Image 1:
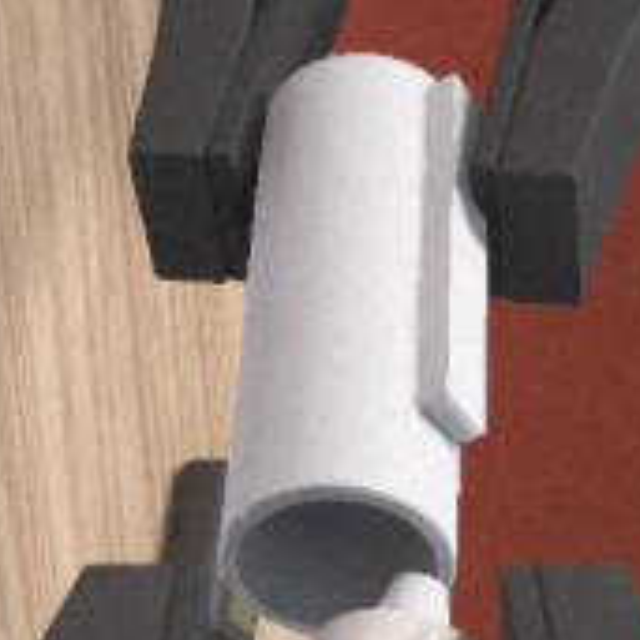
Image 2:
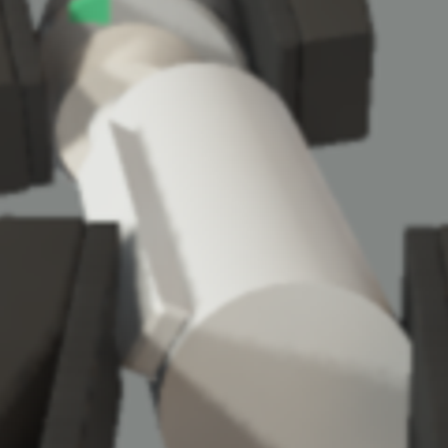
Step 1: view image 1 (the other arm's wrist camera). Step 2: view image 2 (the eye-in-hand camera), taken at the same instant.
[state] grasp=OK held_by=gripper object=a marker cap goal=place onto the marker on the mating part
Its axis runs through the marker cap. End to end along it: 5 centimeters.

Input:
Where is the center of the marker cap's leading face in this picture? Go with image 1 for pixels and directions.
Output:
(337, 567)
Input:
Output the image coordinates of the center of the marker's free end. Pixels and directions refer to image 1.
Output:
(418, 592)
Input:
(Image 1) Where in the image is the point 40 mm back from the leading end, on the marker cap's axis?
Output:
(359, 209)
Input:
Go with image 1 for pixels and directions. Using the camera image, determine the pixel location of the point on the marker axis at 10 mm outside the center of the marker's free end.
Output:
(442, 491)
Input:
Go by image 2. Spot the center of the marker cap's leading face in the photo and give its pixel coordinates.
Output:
(198, 160)
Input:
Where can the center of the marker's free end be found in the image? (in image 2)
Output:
(124, 156)
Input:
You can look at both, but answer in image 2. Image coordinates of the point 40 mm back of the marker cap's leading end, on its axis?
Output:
(269, 346)
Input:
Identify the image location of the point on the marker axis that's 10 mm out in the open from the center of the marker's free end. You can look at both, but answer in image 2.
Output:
(117, 195)
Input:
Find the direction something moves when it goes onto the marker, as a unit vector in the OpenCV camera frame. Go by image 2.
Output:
[-0.05, -0.36, 0.93]
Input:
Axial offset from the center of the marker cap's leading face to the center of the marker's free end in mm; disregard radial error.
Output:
1 mm
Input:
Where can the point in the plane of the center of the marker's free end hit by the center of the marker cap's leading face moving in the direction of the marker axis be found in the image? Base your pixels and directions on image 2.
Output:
(198, 154)
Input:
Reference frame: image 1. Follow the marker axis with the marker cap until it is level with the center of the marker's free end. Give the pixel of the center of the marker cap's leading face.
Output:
(333, 582)
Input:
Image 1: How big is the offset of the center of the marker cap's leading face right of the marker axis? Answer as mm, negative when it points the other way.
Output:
-6
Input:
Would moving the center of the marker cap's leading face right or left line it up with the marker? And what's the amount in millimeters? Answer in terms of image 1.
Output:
right, 6 mm
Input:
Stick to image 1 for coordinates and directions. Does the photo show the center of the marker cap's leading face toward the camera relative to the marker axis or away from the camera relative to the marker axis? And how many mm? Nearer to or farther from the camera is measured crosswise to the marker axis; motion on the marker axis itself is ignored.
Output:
away, 1 mm
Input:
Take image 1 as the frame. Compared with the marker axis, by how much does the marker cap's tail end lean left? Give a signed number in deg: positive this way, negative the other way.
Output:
9
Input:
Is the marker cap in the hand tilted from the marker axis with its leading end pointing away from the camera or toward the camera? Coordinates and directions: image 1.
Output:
toward
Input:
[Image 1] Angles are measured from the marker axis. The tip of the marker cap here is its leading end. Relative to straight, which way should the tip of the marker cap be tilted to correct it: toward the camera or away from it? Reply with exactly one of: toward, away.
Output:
away
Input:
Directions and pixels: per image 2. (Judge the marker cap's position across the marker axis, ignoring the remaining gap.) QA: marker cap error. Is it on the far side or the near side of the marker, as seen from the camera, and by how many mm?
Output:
Near side, 1 mm
